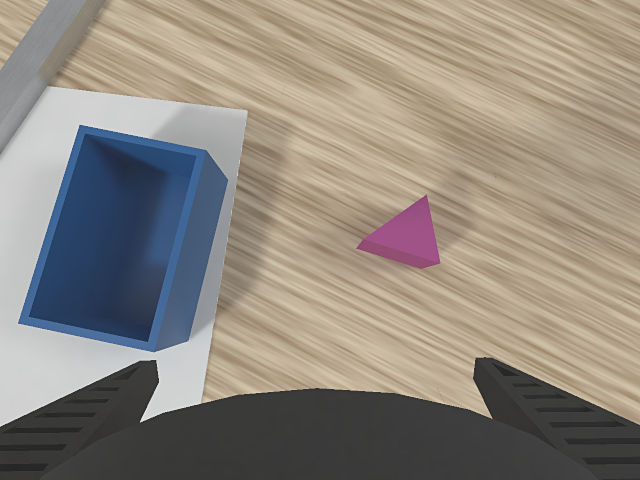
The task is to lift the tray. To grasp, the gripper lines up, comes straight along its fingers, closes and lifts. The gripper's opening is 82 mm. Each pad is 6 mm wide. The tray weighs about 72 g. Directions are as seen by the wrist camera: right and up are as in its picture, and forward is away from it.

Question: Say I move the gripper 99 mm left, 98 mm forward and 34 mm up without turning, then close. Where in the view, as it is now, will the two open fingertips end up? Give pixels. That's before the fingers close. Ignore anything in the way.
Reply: (37, 239) and (202, 238)

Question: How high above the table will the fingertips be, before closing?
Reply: 44 mm

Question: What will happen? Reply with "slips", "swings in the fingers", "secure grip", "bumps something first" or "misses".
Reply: secure grip
